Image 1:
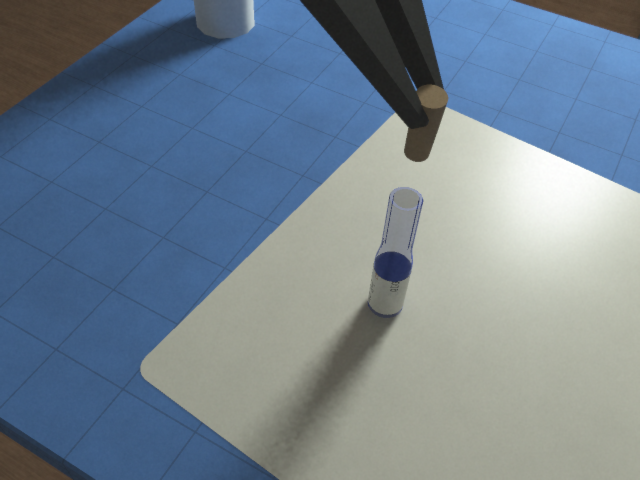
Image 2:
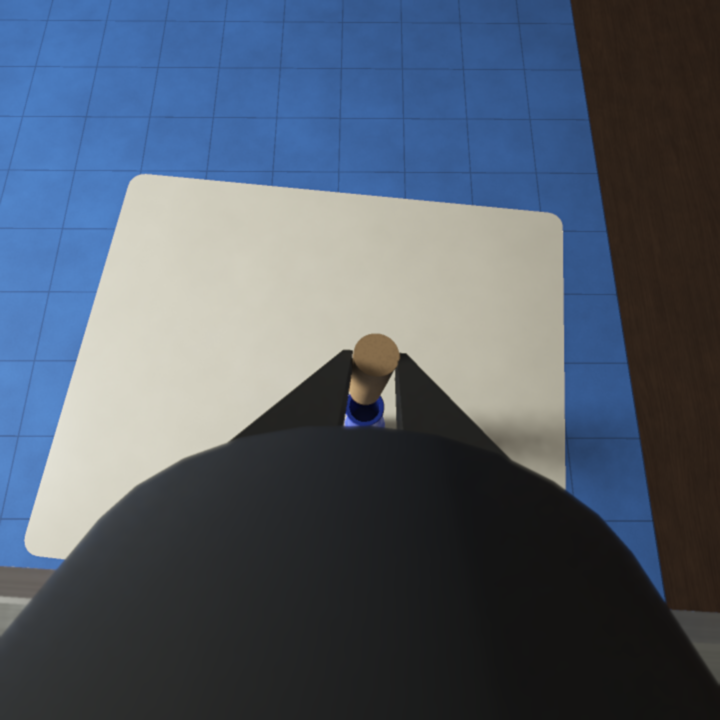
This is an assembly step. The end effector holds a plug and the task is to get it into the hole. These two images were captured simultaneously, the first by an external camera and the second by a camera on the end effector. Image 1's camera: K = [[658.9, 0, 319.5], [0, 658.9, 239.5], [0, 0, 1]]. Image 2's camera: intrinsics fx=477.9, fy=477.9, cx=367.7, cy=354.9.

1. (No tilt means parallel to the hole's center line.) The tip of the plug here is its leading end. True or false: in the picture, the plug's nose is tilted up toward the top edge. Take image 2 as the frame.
False
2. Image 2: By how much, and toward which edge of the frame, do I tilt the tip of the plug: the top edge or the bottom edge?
4° toward the top edge
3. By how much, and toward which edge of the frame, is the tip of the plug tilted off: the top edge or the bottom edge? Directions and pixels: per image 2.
4° toward the bottom edge
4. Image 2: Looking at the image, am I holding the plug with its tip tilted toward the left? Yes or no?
Yes
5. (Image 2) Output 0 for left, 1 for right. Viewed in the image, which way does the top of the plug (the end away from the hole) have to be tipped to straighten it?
0
